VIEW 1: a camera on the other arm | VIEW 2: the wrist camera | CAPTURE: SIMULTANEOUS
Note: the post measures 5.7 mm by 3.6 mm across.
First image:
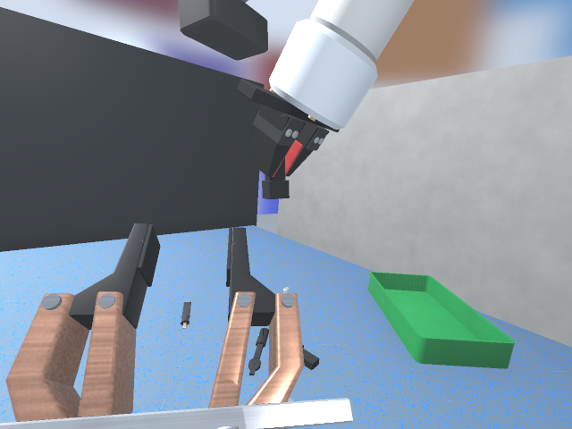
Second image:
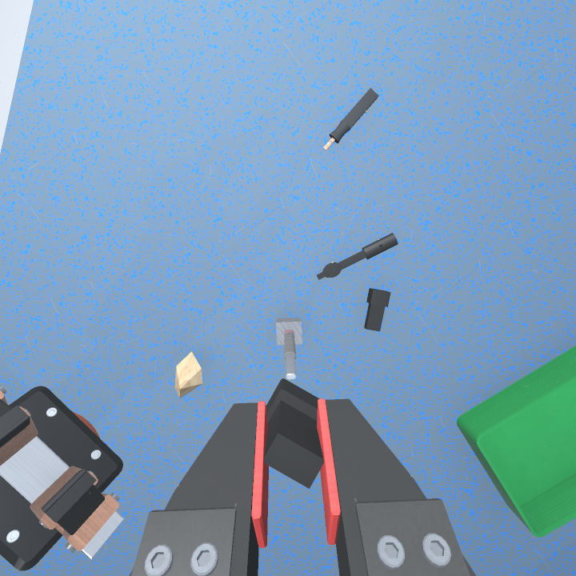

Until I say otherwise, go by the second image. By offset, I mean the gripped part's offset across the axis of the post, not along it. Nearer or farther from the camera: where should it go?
farther

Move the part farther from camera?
Yes

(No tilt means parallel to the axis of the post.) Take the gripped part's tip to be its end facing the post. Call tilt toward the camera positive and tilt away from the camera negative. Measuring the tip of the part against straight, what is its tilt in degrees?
-6°

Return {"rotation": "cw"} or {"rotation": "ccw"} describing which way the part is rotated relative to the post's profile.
{"rotation": "cw"}

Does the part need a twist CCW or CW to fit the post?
It needs a 32° twist CCW.

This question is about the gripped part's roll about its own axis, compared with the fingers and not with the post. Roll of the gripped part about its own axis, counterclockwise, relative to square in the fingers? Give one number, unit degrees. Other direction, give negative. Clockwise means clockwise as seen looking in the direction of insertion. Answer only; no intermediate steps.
-32
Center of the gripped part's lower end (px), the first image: [275, 198]
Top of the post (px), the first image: [286, 288]
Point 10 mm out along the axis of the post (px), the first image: [287, 275]
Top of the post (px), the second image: [291, 376]
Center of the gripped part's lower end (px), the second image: [292, 406]
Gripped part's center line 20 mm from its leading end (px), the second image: [293, 431]
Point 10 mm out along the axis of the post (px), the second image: [291, 383]
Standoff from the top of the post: 67.2 mm
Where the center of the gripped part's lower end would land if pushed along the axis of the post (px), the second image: [290, 350]
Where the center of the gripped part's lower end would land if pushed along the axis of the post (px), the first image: [270, 282]

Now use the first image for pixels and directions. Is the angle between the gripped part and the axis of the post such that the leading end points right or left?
Right

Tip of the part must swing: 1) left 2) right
1
